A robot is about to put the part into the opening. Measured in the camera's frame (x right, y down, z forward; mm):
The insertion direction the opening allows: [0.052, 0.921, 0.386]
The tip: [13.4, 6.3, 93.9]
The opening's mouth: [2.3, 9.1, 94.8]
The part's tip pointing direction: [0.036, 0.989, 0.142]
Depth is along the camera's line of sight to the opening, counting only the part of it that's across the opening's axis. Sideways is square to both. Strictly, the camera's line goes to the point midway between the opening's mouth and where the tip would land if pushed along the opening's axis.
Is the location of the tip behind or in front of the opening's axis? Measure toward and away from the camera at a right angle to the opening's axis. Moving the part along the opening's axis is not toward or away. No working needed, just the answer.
behind
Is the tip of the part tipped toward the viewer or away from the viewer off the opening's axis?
toward
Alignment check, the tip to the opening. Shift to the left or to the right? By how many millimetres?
11.2 mm left
